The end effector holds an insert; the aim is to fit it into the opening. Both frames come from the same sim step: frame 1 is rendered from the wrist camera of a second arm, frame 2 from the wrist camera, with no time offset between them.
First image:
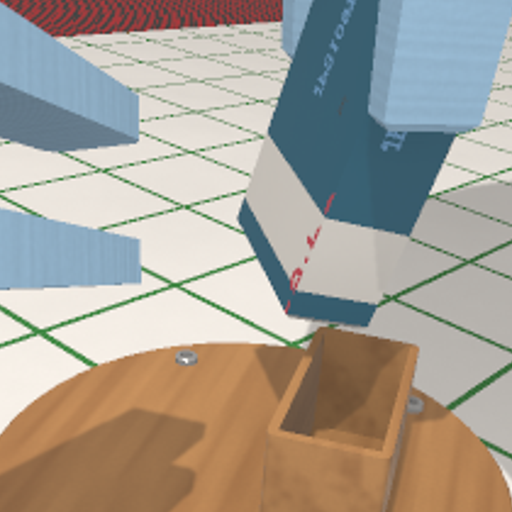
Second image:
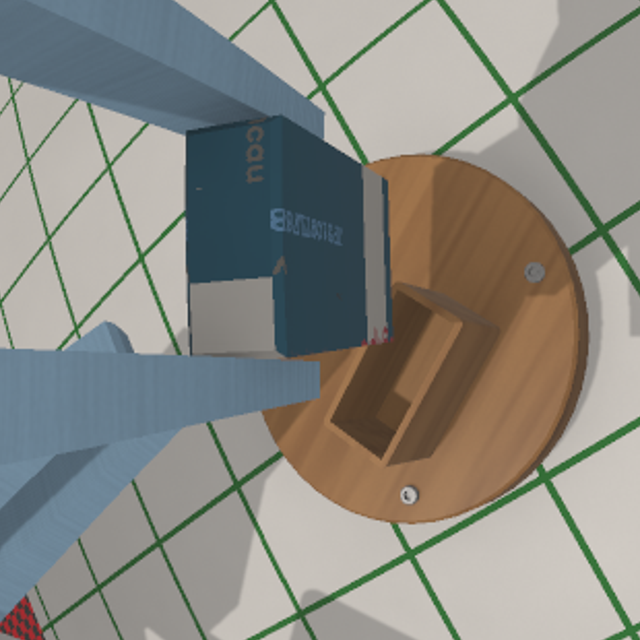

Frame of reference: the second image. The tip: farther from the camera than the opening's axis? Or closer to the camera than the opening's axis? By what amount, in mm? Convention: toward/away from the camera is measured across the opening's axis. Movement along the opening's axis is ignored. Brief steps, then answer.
The second image: tip at x=356, y=263, opening at x=389, y=375
The first image: tip at x=296, y=275, opening at x=350, y=384
Let g be the gap along the axis, d the offset away from the second image's camera, and s the offset downward in the second image
s ≈ -22.9 mm
In the second image it looks 7.6 mm out along the axis: 0.49 g + 0.86 d + 0.13 s = 7.6
In the first image it looks 18.3 mm out along the axis: 0.86 g - 0.14 d - 0.5 s = 18.3
Solving: g = 9.1 mm, d = 7.1 mm
Answer: Farther, 7.1 mm
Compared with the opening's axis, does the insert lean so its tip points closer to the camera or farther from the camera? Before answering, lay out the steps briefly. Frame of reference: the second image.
If it were straight, the insert would be seen about 33° from end-on
It's seen about 18° from end-on
Its back end leans 33 - 18 = 15° closer to the camera, so its tip points farther from the camera
Answer: Farther
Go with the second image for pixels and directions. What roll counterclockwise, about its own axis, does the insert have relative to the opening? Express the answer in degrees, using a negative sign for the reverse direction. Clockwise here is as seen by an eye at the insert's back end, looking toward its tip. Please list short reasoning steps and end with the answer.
Across its tip, its midline runs from x=354, y=190 to x=359, y=336
Matched to the opening, that would run from x=392, y=198 to x=322, y=327
So it's rolled about 32° counterclockwise
Answer: 32
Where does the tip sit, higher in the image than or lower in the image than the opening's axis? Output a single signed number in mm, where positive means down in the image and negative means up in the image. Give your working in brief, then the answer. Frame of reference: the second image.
Tip at x=356, y=263, opening at x=389, y=375
Gap along the axis ≈ 9.2 mm
Pushed straight in, it lands at x=378, y=269
Its miss has a component of 103.4 px up in the image
Scale that way ≈ 4.52 px/mm
Offset = 103.4 / 4.52 = 22.9 mm
Answer: -22.9
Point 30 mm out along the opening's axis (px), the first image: x=375, y=215
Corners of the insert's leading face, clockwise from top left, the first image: x=242, y=228, x=303, y=240, x=356, y=328, x=288, y=317
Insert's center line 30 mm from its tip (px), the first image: x=357, y=121
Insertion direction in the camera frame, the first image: [-0.12, 0.86, 0.50]
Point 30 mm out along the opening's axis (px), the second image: x=310, y=373
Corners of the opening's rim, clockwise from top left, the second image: x=397, y=289, x=454, y=324, x=381, y=460, x=329, y=421
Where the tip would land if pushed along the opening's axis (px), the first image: x=291, y=320
